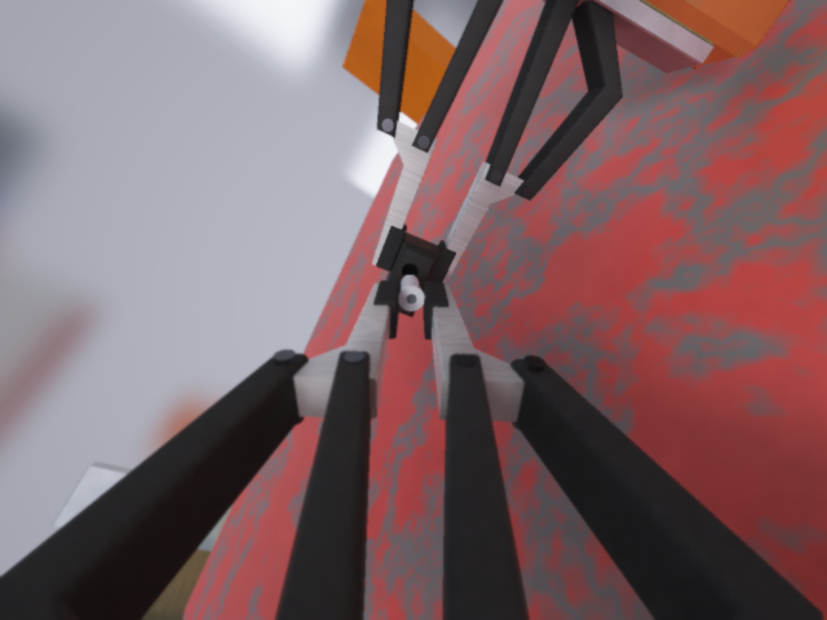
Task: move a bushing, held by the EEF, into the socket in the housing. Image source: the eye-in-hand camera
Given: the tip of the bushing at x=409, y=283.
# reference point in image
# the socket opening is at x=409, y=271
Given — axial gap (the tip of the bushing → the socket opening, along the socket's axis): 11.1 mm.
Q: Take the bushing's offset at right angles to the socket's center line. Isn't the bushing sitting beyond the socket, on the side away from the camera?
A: Yes

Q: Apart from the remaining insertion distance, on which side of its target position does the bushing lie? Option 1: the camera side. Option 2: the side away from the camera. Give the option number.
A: 2
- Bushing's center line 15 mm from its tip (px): x=411, y=296
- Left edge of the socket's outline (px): x=401, y=271
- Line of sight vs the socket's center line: 17 degrees
